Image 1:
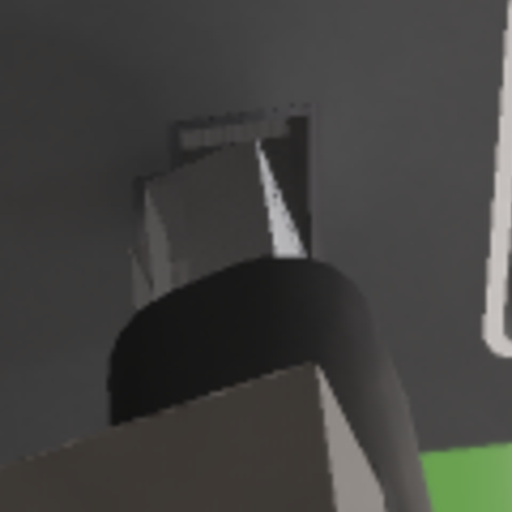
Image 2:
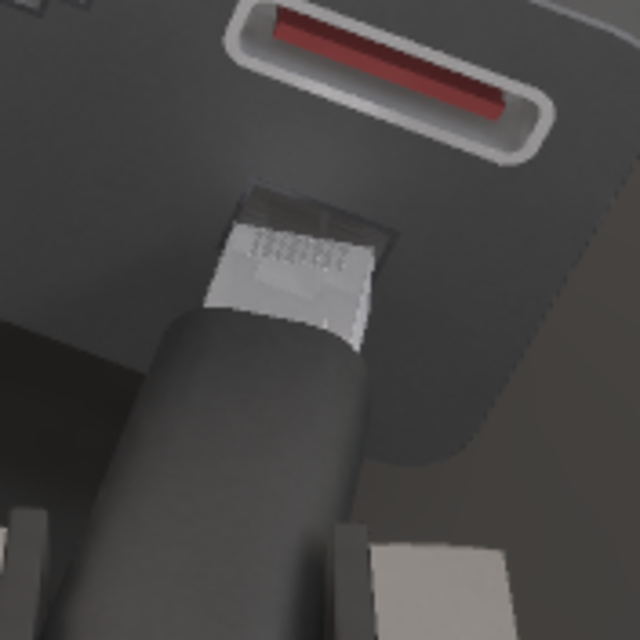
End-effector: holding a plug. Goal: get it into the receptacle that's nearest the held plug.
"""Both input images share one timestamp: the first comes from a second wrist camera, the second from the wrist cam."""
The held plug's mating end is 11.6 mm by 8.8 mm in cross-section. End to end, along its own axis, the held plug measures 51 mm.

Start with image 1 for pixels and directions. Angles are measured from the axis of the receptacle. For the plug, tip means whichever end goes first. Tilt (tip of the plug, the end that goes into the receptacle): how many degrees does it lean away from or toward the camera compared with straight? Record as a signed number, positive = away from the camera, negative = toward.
7°
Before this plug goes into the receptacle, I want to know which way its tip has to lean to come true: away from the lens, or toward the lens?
Toward the lens
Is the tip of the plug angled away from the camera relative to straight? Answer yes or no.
yes
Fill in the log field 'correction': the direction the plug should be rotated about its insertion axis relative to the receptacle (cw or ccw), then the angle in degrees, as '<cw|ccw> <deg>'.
cw 18
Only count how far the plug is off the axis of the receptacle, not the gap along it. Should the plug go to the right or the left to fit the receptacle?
It should go to the right.
